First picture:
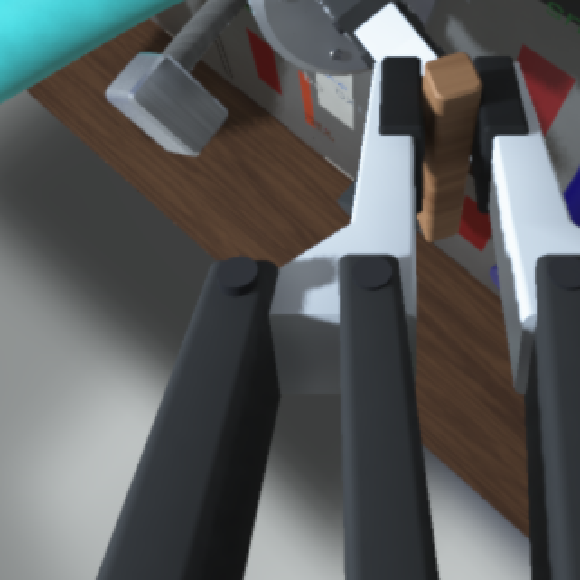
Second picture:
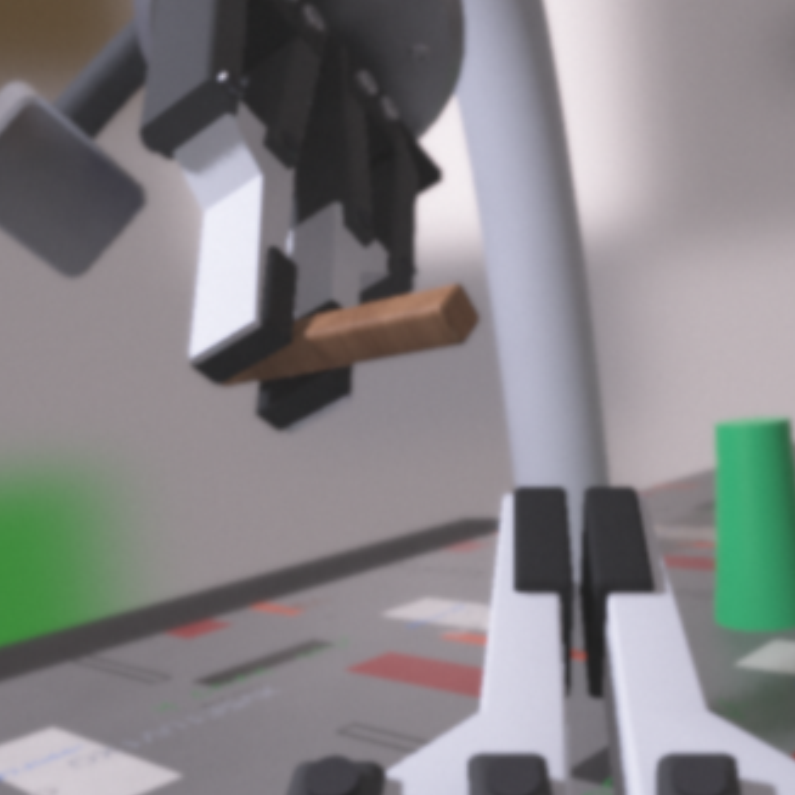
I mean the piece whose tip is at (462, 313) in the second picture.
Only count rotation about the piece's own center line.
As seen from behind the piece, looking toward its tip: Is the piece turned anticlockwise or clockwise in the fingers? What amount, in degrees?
18° anticlockwise
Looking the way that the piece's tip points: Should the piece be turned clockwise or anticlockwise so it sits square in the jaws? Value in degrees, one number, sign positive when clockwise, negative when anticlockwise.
18
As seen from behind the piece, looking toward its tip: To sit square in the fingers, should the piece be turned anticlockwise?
No
